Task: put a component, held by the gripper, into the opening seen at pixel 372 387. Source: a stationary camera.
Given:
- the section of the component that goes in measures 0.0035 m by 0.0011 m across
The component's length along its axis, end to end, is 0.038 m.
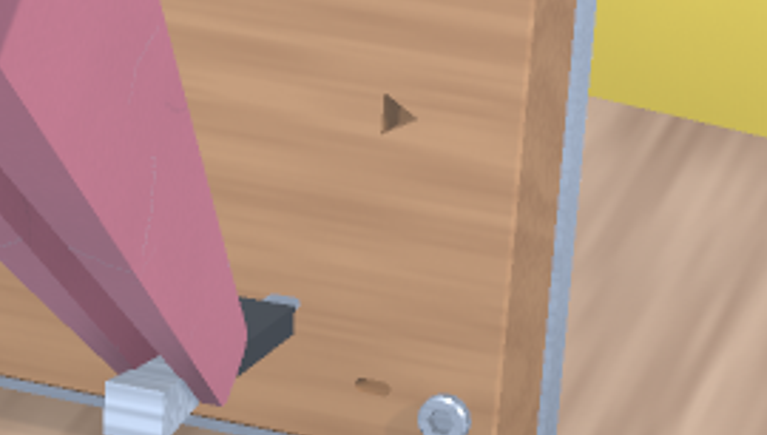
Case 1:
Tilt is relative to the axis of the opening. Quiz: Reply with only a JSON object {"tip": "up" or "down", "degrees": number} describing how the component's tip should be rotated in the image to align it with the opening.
{"tip": "down", "degrees": 2}
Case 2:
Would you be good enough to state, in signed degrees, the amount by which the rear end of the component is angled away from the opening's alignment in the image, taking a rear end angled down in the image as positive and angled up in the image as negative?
+2°
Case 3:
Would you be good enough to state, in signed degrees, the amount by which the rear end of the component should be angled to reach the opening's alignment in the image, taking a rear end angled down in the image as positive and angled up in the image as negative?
-2°
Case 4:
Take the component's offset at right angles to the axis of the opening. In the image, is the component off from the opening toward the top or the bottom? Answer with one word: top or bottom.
top
